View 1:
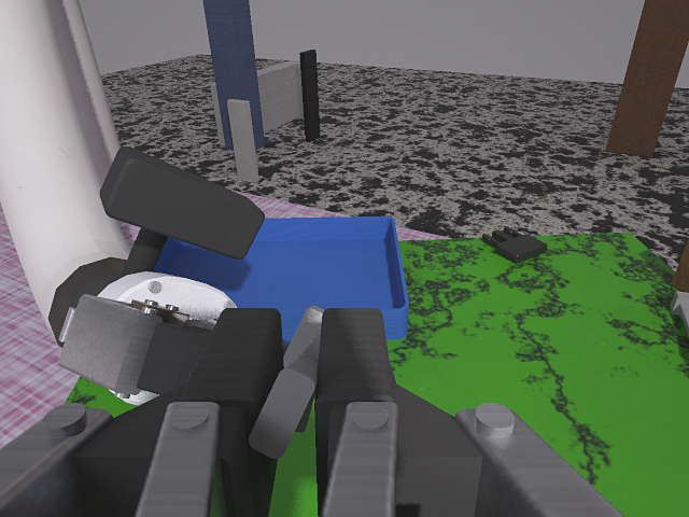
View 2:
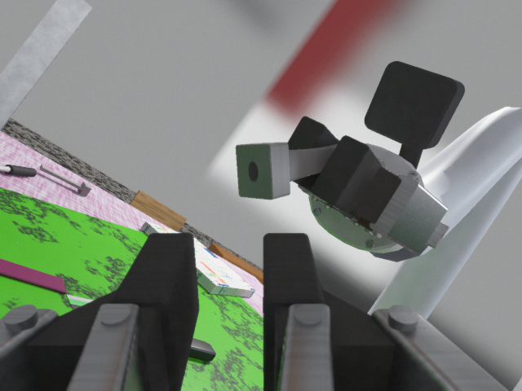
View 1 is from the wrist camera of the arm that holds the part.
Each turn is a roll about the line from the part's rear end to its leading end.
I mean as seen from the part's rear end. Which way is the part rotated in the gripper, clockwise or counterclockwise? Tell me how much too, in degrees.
Clockwise, 26°

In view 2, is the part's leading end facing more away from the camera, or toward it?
Toward
